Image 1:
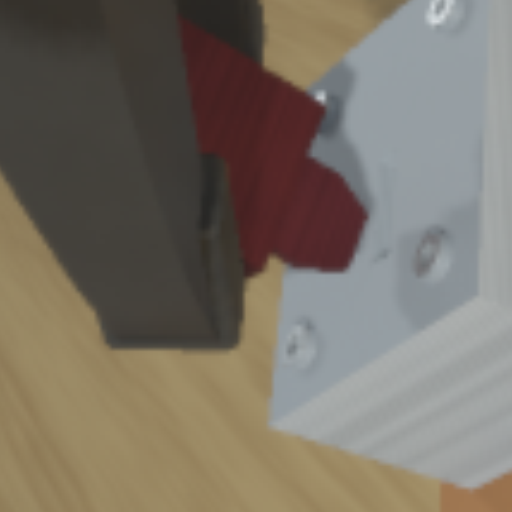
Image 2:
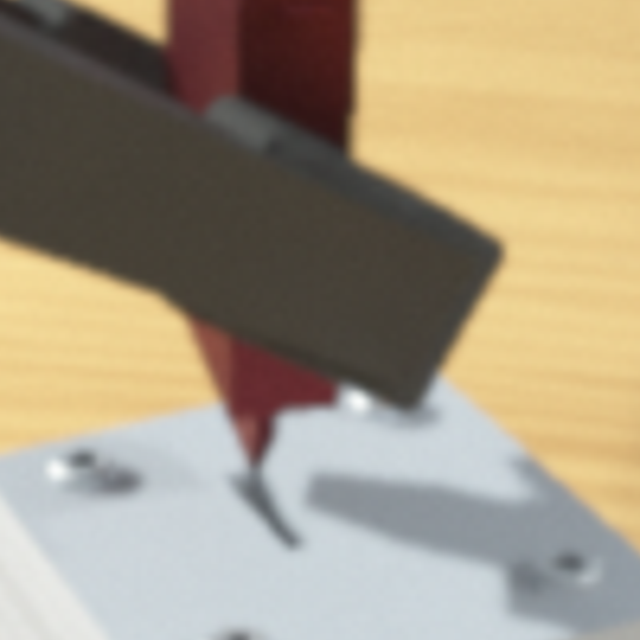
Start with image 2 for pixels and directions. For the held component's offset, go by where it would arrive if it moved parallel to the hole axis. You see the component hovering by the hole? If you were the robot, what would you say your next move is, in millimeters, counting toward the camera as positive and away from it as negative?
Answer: +4 mm
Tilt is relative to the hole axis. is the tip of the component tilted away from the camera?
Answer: yes
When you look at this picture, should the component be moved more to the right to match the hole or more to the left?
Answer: right
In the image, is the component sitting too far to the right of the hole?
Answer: No
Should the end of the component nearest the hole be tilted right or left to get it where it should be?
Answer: right
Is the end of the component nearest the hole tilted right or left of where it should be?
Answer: left
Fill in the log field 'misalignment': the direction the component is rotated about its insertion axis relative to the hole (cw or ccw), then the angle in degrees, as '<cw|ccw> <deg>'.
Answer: cw 8.3
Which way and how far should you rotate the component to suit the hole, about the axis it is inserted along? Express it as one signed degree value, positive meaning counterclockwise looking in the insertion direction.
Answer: +8.3°
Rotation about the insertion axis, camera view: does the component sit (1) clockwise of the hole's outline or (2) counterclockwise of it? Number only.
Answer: 1
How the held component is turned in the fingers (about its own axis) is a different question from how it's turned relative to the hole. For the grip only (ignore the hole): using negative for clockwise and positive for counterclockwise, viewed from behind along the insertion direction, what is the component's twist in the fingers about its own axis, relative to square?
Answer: -12.3°
